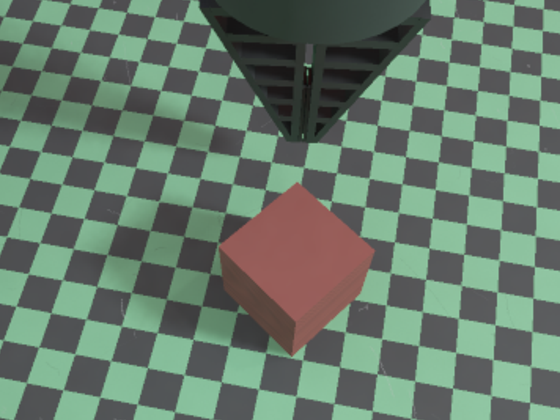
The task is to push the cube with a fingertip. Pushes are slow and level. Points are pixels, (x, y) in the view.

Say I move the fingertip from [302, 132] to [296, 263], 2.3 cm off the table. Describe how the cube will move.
It slides along with almost no turn.

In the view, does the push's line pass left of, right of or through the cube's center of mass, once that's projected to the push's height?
Through it
